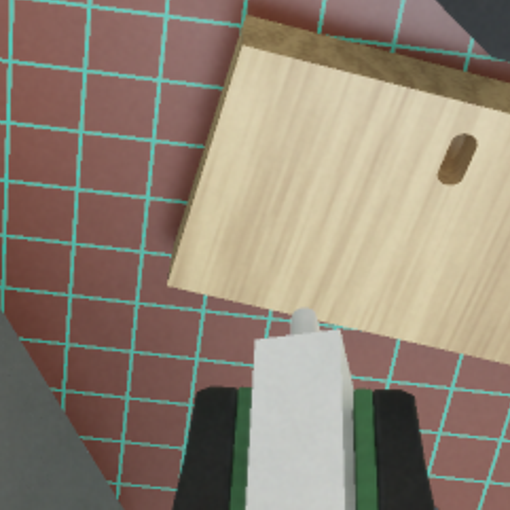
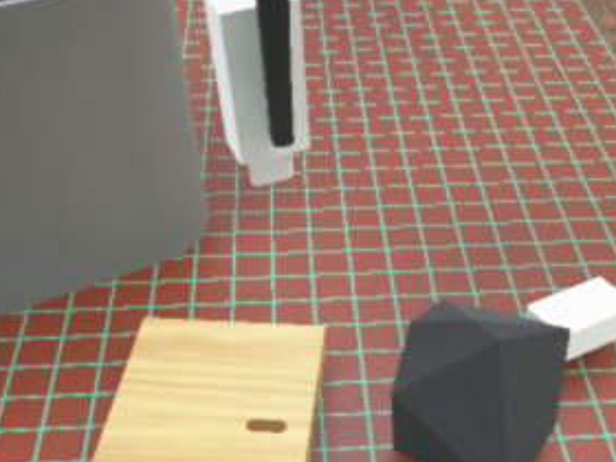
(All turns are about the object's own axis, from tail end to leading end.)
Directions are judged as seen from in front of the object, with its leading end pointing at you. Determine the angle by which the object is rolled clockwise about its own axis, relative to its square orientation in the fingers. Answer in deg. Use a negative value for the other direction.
11
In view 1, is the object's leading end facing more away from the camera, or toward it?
Away
